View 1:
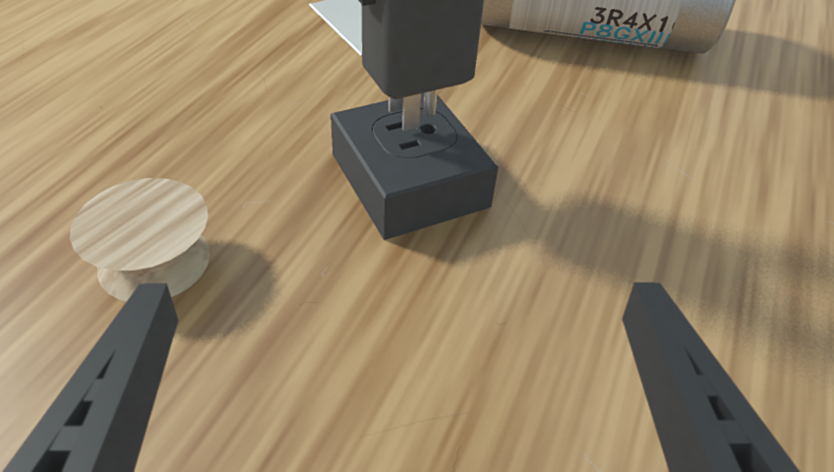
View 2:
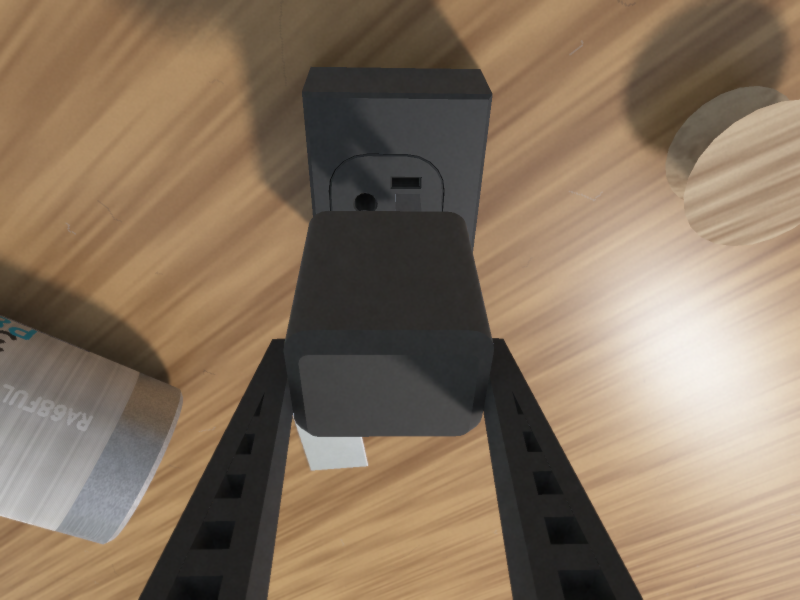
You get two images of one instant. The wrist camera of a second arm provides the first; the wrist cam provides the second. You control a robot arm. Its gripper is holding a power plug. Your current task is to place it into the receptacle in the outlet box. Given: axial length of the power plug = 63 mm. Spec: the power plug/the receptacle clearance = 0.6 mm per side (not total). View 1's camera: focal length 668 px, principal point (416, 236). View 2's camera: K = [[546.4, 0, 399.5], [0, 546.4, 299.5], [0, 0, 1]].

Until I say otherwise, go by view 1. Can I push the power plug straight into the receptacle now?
Yes. It's lined up and straight, so push it straight in.
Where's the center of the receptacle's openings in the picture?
(414, 132)
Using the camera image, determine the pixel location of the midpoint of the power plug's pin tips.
(415, 116)
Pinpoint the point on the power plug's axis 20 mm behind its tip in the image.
(418, 70)
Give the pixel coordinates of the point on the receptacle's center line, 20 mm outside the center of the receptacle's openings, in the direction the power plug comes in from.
(417, 88)
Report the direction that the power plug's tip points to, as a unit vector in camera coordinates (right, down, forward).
[-0.05, 0.70, 0.71]
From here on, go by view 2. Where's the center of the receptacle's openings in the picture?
(386, 203)
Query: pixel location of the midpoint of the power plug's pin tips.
(387, 217)
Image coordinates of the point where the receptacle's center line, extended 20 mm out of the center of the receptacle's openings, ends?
(387, 243)
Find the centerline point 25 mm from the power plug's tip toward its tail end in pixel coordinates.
(387, 272)
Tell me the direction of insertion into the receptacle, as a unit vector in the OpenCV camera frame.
[-0.03, -0.62, 0.78]
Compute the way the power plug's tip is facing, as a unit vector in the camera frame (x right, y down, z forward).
[-0.02, -0.63, 0.78]
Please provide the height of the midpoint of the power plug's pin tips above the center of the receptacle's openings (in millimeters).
7.5
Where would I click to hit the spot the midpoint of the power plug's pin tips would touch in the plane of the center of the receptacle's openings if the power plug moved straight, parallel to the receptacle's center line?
(387, 203)
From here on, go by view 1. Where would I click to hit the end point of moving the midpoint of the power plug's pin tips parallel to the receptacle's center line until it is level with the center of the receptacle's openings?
(414, 132)
